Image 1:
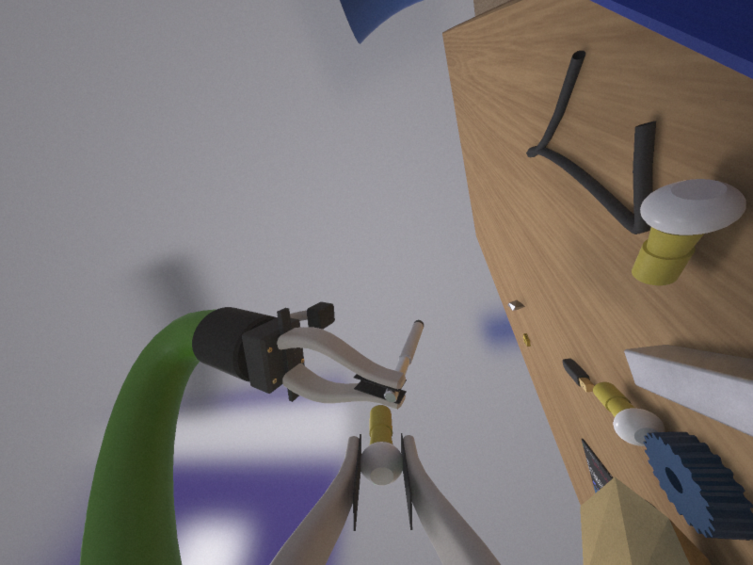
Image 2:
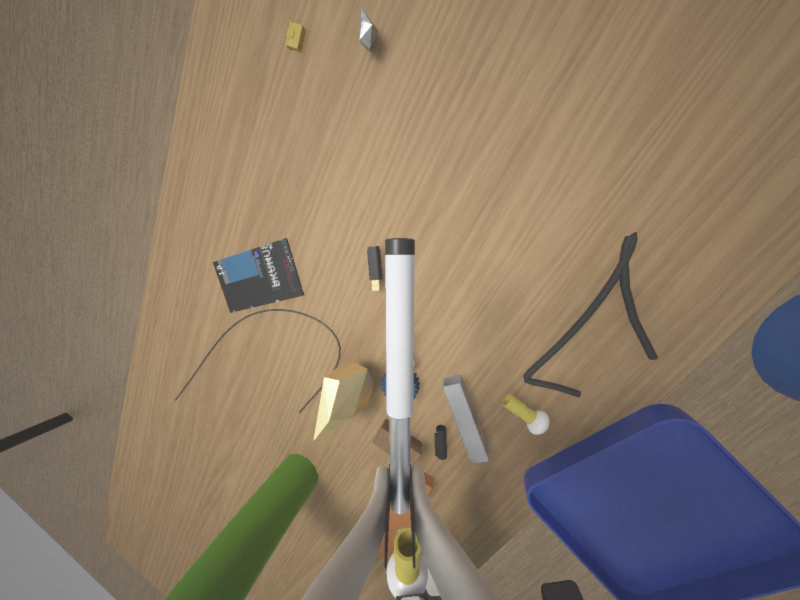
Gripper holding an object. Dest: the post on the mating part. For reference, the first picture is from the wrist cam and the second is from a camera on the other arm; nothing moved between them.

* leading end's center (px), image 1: (380, 413)
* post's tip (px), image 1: (390, 397)
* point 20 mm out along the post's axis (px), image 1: (382, 416)
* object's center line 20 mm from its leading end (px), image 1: (381, 438)
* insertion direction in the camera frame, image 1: [0.32, -0.26, 0.91]
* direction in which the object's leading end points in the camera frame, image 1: [0.00, -0.26, 0.97]
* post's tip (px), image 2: (400, 506)
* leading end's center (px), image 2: (407, 543)
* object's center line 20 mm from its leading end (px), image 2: (407, 560)
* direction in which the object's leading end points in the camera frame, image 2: [-0.01, -0.89, -0.45]
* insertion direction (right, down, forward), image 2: [0.00, -0.99, -0.15]
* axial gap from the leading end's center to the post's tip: 22 mm
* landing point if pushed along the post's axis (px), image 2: (407, 507)
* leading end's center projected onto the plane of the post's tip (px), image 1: (389, 392)
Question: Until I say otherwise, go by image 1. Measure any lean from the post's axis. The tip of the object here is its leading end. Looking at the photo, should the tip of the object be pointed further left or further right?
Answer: It should be pointed further right.
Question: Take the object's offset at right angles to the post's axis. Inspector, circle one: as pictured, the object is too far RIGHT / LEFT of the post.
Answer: Left
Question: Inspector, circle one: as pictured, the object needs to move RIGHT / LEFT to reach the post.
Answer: Right
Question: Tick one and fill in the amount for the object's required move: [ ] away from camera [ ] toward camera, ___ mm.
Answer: Away from camera, 4 mm
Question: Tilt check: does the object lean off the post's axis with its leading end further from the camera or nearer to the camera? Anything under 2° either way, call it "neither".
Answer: further
